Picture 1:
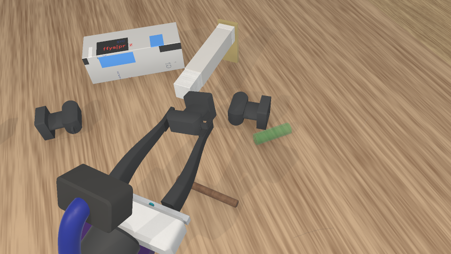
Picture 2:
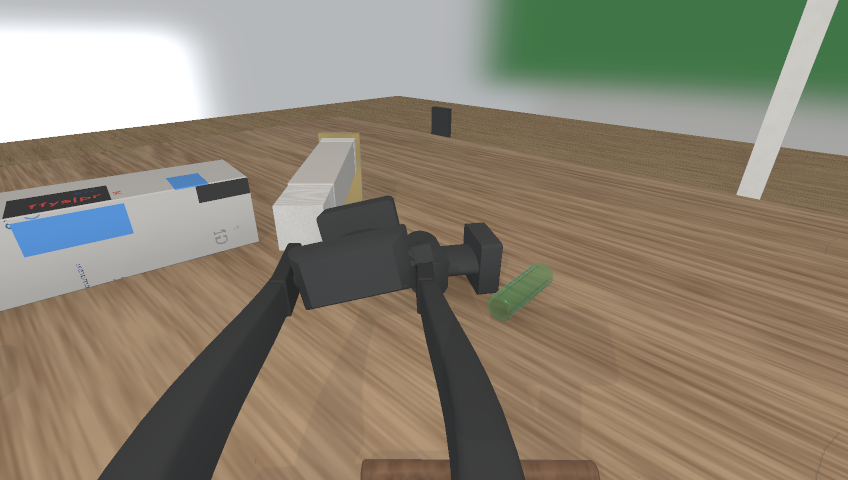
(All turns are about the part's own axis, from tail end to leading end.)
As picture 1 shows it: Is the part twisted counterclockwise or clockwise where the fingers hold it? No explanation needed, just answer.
counterclockwise
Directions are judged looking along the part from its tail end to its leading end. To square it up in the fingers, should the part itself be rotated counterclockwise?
no
